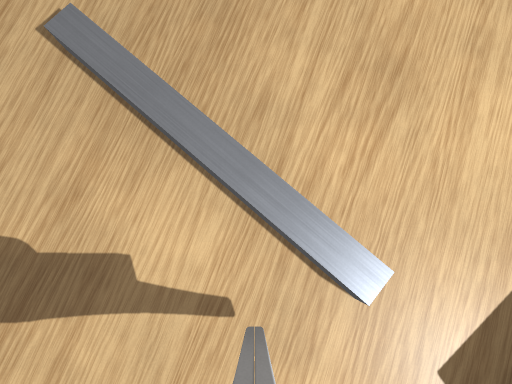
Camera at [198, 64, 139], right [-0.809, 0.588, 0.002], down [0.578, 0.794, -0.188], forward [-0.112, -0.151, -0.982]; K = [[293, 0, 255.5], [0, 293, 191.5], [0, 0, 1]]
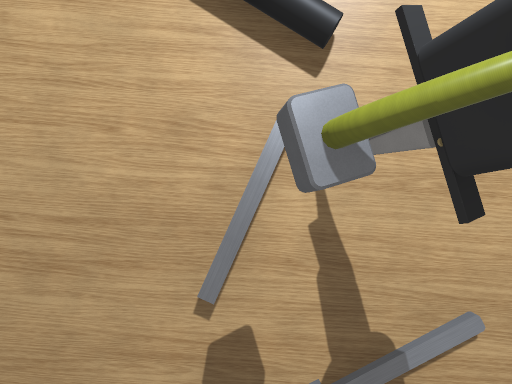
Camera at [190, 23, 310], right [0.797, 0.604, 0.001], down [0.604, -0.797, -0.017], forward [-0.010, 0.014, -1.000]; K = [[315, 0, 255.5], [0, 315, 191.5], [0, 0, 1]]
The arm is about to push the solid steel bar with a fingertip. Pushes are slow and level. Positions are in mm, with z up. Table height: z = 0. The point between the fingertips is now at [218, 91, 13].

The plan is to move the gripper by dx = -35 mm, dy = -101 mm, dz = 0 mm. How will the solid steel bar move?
It slides along with almost no turn.
